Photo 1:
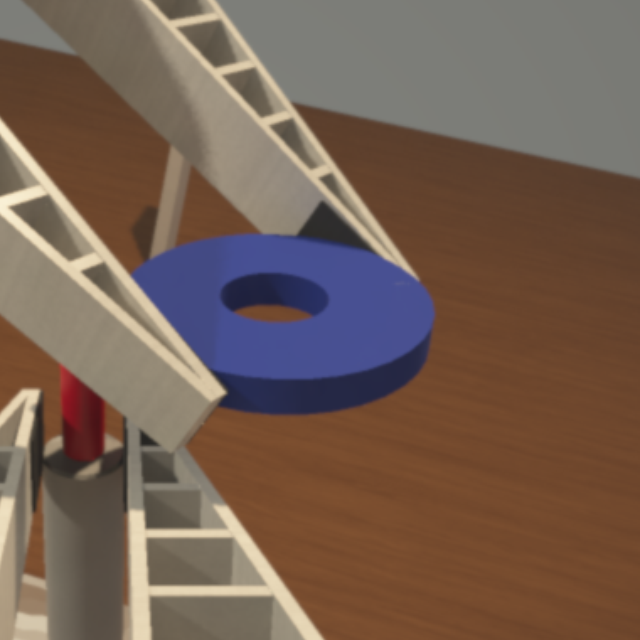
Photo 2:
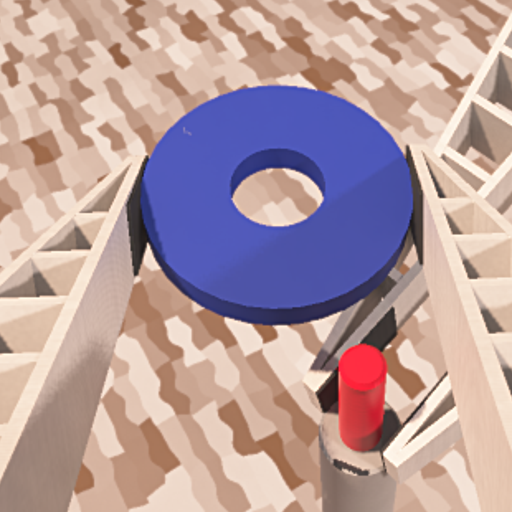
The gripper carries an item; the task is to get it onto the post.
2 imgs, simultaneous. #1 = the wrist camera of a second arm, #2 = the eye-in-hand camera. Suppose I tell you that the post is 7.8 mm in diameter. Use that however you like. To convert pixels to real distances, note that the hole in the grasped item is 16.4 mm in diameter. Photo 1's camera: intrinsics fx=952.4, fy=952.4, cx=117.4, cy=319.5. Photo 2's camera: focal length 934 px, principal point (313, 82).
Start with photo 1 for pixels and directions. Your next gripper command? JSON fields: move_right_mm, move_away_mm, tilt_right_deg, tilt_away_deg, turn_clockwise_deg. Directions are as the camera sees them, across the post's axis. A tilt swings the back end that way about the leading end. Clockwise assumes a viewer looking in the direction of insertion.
{"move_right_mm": -30.4, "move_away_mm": 8.7, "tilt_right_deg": 2, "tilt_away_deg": 2, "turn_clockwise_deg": 0}
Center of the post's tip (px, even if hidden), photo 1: (82, 316)
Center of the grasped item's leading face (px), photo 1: (272, 330)
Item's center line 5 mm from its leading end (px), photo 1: (273, 301)
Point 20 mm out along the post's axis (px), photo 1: (81, 202)
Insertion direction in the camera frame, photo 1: [-0.01, 0.89, 0.45]
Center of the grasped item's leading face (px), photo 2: (277, 205)
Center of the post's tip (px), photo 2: (362, 364)
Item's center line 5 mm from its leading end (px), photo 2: (277, 189)
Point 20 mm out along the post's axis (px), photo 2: (365, 302)
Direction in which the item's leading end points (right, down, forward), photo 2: [-0.03, 0.67, 0.74]
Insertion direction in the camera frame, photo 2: [0.02, 0.67, 0.74]
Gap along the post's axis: 0.003 m
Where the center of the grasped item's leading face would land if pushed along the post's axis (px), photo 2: (278, 216)
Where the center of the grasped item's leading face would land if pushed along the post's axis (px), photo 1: (270, 348)
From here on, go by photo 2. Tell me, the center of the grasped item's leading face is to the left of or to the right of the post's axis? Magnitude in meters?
Left, 0.013 m
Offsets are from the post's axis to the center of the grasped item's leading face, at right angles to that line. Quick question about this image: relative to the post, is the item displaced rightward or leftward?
It's displaced leftward.
